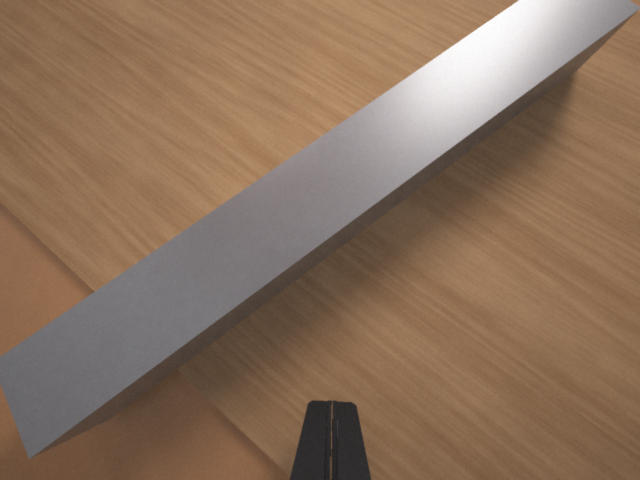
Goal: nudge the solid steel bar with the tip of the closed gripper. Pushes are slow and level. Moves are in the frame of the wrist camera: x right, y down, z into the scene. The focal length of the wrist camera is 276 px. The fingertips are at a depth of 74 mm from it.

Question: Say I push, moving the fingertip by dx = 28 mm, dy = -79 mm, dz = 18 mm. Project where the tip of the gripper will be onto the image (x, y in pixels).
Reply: (413, 138)

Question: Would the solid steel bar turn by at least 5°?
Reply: Yes
